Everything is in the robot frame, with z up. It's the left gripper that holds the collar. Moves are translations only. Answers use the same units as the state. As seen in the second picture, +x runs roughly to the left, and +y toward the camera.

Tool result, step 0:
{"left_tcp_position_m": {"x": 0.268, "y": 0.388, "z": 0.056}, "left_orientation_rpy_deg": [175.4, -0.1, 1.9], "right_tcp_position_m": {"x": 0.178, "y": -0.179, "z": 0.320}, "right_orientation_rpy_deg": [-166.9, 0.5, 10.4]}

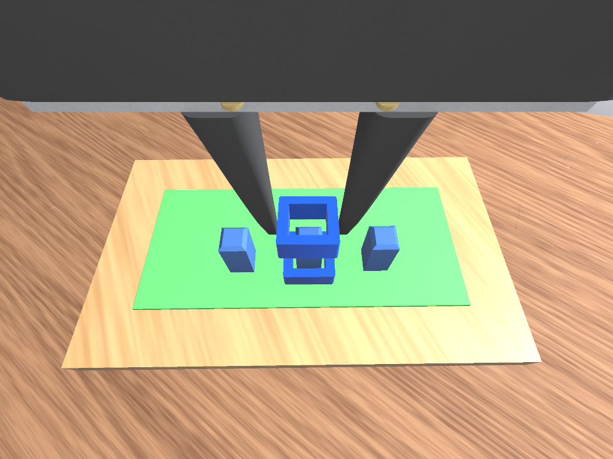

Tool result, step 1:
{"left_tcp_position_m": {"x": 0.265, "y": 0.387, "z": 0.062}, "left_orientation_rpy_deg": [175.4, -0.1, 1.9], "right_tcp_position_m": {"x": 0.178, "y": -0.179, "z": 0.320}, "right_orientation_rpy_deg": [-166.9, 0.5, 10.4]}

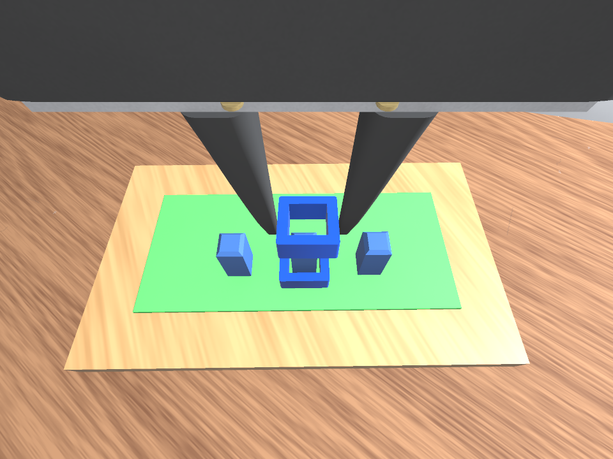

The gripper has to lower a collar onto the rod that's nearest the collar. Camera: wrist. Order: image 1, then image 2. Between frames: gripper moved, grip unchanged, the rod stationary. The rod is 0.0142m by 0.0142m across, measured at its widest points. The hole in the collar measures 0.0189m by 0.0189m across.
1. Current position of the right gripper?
{"x": 0.178, "y": -0.179, "z": 0.320}
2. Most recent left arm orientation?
[175.4, -0.1, 1.9]
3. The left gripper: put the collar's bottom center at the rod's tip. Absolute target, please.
{"x": 0.267, "y": 0.387, "z": 0.053}
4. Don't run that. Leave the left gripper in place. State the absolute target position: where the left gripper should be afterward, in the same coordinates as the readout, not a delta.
{"x": 0.265, "y": 0.387, "z": 0.062}
